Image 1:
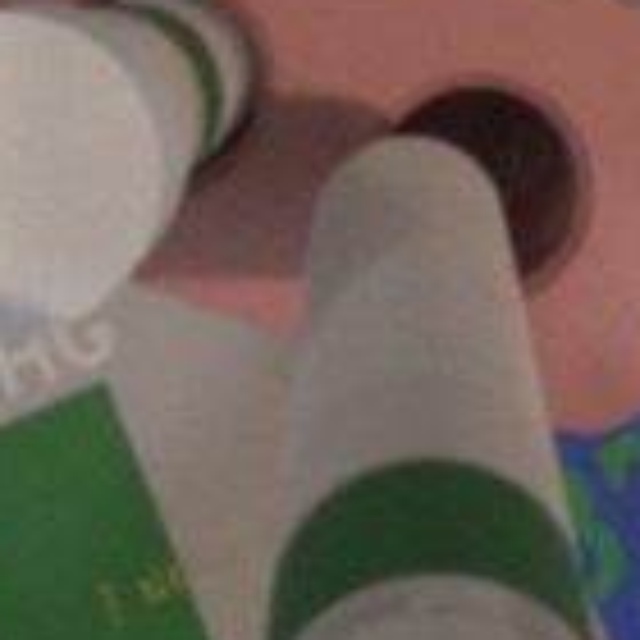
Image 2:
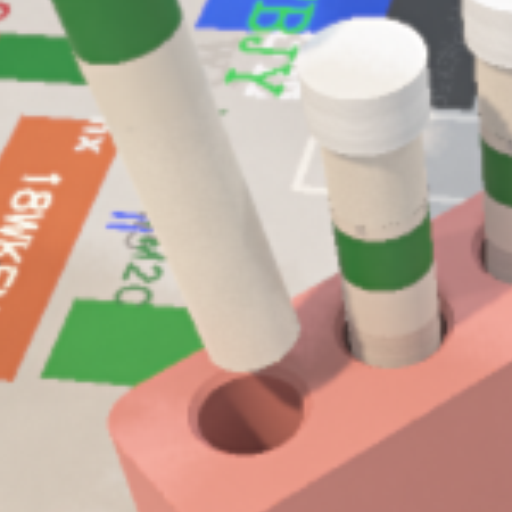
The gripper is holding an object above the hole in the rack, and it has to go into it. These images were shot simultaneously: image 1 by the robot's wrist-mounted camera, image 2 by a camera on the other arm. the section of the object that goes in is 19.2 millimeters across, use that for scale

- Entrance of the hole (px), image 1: (476, 191)
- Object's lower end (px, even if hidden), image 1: (408, 226)
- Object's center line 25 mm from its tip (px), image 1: (413, 325)
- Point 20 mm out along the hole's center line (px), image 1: (478, 226)
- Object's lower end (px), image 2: (255, 341)
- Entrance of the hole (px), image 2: (249, 408)
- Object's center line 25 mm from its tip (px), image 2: (214, 241)
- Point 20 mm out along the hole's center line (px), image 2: (232, 336)
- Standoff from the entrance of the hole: 12.1 mm
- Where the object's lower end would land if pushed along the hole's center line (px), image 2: (264, 383)
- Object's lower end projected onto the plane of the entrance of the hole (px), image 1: (411, 205)
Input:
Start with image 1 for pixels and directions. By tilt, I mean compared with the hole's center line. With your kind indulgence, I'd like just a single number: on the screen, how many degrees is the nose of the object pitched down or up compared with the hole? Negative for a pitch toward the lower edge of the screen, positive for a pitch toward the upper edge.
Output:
+9°
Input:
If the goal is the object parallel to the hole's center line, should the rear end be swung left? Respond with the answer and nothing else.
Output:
Yes
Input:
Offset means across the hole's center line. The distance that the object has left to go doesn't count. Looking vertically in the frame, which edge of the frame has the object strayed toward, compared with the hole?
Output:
The bottom edge
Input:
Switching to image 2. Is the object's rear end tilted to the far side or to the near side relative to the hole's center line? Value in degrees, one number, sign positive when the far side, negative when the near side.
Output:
5
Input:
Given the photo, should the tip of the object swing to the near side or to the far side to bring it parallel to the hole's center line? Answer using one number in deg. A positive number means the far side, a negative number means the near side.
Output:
5
